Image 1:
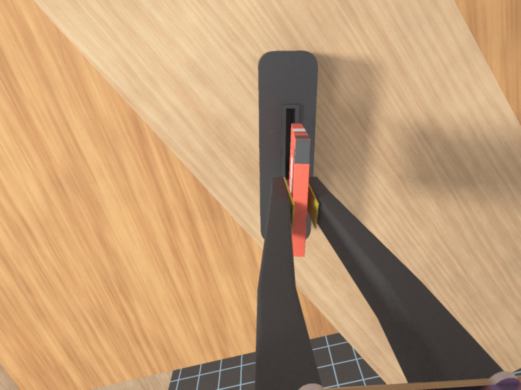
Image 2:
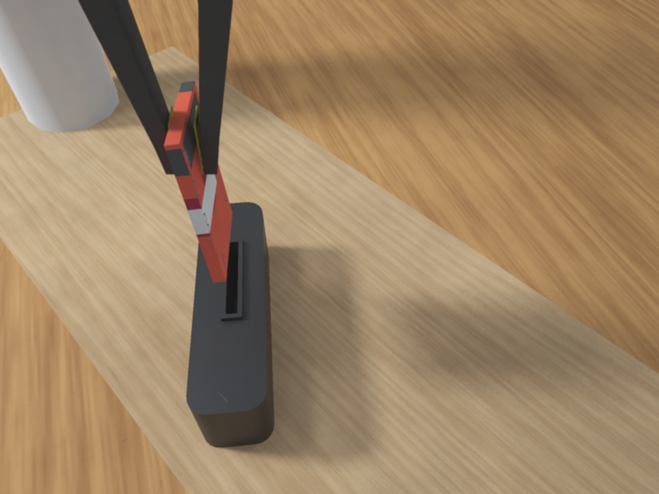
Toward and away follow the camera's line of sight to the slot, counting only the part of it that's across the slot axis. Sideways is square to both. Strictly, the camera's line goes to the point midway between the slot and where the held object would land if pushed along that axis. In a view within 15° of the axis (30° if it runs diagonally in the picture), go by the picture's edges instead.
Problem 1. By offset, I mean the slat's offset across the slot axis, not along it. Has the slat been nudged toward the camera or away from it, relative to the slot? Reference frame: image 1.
Away from it
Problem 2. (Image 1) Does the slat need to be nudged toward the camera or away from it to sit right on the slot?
Toward it
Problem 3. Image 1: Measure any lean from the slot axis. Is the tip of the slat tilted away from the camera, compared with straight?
Yes
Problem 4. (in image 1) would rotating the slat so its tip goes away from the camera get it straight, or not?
no
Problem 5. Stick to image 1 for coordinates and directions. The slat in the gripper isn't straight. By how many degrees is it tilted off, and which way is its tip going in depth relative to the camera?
7°, tip away from the camera
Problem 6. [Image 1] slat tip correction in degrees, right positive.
-2
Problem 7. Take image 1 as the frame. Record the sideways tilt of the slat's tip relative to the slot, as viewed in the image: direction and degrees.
Right, 2°
